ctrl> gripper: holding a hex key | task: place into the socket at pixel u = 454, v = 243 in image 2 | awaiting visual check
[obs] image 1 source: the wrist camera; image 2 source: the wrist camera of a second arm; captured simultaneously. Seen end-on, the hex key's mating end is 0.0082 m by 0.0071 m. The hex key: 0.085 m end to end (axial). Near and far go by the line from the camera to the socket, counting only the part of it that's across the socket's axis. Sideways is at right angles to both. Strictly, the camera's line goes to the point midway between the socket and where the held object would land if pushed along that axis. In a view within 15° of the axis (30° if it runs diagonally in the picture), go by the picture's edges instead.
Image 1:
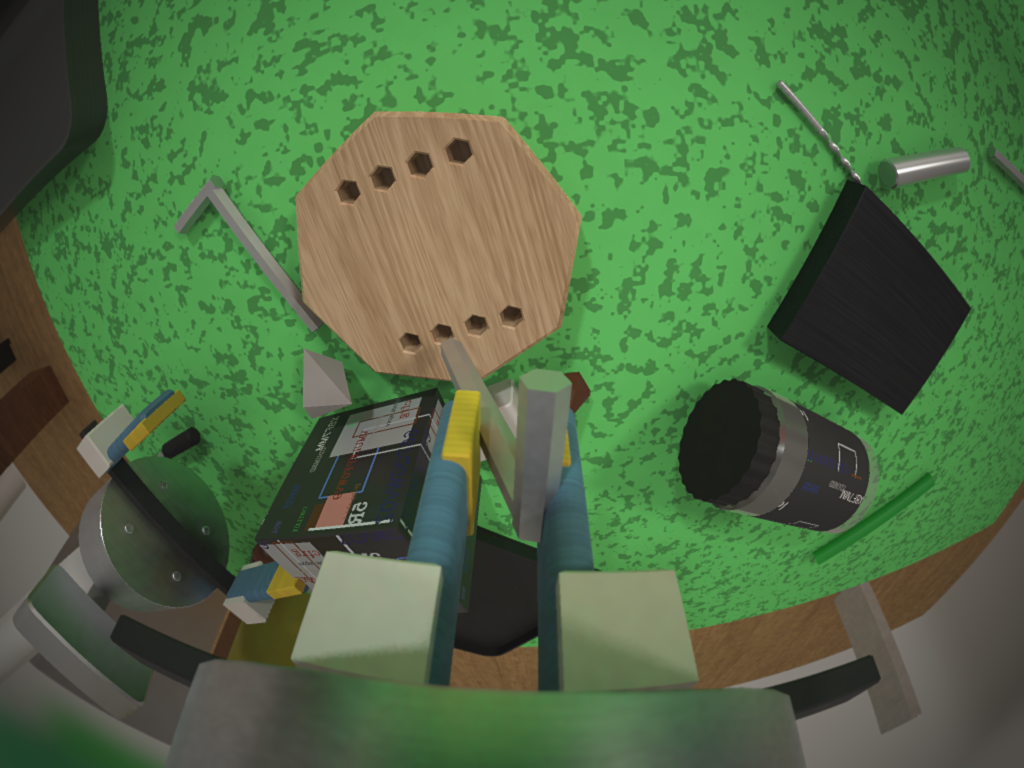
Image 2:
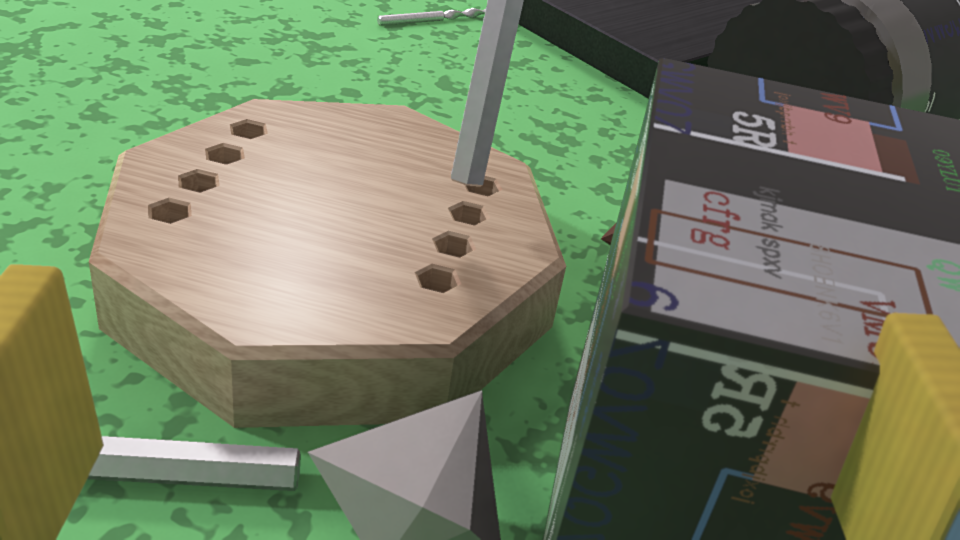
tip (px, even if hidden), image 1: (450, 348)
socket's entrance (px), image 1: (442, 335)
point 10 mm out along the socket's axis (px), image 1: (437, 348)
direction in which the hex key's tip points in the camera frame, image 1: [-0.31, -0.45, 0.84]
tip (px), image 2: (466, 182)
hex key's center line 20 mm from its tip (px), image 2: (485, 91)
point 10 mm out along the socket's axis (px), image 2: (459, 206)
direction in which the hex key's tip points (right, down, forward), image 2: [-0.21, 0.93, 0.29]
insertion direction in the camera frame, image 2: [-0.13, 0.79, 0.60]
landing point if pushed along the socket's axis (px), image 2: (459, 230)
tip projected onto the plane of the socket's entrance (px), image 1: (456, 331)
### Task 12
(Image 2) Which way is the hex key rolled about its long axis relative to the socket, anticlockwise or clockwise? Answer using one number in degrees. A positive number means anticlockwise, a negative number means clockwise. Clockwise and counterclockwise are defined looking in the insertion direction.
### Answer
-19
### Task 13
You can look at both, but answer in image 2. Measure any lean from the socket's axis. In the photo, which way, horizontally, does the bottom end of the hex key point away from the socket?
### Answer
Left
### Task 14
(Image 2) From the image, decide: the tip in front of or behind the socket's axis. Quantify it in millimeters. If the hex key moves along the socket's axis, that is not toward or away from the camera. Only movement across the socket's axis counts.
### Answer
behind, 5.5 mm
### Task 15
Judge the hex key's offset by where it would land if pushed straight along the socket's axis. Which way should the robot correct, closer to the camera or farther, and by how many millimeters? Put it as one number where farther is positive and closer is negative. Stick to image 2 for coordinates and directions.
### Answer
-5.5 mm
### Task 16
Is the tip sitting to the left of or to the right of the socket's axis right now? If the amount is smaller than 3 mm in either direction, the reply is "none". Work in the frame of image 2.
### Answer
none
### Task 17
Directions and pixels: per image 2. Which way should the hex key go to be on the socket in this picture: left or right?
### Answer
left
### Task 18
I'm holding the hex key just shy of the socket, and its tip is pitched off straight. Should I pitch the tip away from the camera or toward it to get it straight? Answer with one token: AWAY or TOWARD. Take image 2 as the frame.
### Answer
AWAY
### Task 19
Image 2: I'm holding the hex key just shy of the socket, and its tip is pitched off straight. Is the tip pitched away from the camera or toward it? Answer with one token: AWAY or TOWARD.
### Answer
TOWARD
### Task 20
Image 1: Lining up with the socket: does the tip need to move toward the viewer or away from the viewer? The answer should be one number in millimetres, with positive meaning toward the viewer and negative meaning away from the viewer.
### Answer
-3.5
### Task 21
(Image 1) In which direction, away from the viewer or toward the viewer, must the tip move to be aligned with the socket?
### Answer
away
